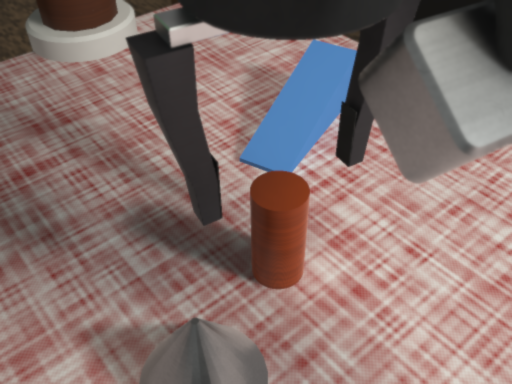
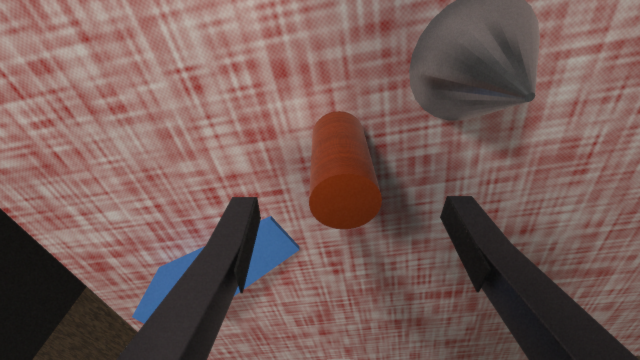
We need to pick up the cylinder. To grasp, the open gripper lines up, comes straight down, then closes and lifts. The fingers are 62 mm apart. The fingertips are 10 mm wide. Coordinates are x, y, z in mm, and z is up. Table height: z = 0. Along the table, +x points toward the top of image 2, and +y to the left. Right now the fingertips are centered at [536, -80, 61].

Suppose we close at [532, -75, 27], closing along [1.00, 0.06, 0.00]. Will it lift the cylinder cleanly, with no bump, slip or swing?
Yes.
